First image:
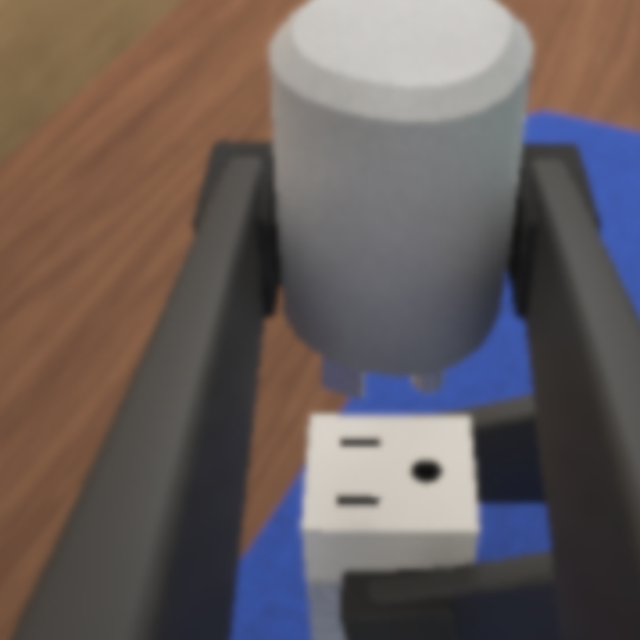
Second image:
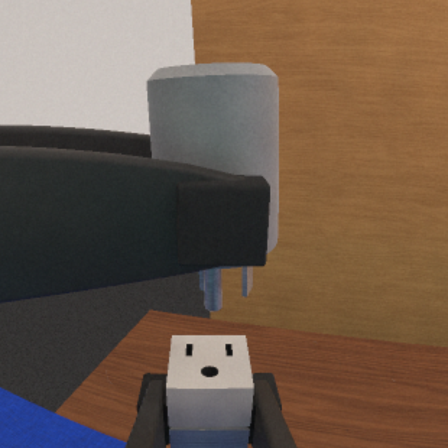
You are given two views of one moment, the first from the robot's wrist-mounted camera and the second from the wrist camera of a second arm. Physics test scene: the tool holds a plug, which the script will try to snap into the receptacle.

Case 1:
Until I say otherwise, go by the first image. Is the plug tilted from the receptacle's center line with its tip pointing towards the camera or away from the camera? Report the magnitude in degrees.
3 degrees away
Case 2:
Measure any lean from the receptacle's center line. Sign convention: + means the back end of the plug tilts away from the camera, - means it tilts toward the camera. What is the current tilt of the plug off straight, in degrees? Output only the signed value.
-3
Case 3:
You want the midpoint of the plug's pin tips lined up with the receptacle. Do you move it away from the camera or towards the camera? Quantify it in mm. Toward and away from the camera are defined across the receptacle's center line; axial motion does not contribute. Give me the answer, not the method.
3.0 mm towards
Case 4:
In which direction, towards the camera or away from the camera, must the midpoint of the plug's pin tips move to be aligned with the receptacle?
towards
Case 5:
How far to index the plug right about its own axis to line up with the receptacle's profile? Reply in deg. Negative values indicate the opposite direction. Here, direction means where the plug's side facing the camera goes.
21
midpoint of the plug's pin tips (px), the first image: x=390, y=372
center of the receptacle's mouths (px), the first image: x=390, y=471
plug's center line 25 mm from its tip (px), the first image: x=395, y=257
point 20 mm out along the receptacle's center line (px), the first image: x=392, y=394
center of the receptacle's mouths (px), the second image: x=209, y=359
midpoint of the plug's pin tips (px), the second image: x=220, y=298
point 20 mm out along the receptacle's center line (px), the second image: x=210, y=303
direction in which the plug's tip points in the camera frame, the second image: [0.05, 0.90, 0.43]
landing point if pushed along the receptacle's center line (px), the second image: x=219, y=359
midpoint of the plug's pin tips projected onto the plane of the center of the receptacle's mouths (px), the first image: x=389, y=457
